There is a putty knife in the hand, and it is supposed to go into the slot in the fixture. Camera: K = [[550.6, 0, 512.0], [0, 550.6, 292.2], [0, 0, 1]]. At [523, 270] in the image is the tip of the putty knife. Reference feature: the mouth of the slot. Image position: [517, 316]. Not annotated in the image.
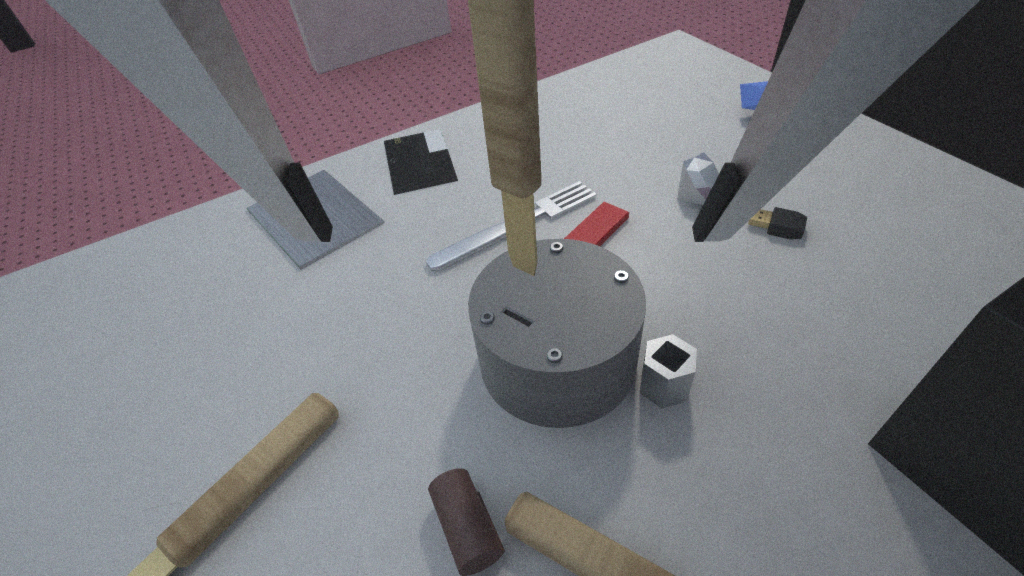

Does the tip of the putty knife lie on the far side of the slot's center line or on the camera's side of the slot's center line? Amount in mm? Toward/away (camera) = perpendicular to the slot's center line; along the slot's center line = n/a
Camera's side, 0.8 mm
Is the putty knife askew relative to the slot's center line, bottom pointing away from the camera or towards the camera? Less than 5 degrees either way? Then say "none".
none
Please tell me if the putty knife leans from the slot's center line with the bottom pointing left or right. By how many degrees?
0 degrees
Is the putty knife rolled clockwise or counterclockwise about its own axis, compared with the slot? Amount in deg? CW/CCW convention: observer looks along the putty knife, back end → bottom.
Counterclockwise, 1 degree
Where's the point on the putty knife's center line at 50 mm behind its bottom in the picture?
[515, 168]
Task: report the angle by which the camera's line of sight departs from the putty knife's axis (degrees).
44 degrees
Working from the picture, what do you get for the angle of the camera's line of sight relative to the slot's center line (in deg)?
40 degrees
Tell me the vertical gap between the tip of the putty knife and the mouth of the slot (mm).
29.5 mm
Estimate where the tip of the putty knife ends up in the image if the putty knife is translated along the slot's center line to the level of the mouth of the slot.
[528, 316]
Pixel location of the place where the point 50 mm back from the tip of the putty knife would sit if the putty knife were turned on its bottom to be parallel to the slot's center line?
[514, 168]
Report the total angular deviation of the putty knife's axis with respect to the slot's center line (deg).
1 degree
